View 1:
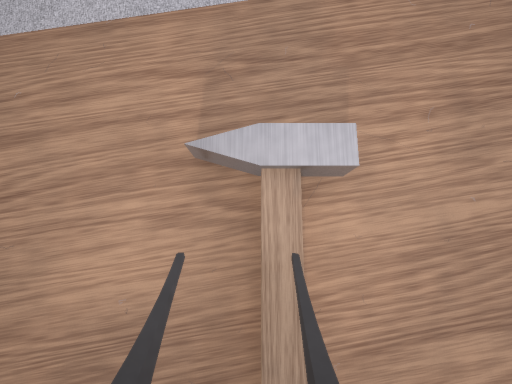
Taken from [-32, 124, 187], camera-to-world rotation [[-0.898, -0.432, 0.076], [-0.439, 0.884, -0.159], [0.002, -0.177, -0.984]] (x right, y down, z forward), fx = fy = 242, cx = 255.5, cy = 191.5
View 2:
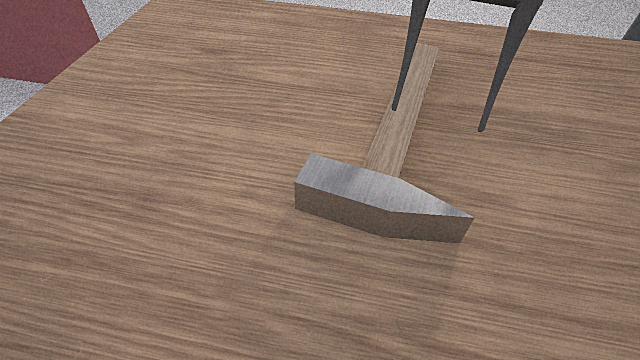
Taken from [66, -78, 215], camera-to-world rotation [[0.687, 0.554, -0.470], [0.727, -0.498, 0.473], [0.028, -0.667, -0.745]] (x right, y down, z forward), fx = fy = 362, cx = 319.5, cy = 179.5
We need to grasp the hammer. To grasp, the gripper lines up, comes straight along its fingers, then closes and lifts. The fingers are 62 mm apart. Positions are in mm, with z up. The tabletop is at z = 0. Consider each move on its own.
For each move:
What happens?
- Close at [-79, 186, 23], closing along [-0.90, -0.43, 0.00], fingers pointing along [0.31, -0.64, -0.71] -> It slips out of the fingers as they lift.
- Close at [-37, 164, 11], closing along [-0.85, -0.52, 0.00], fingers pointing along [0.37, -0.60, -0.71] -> A finger hits the hammer on the way in.
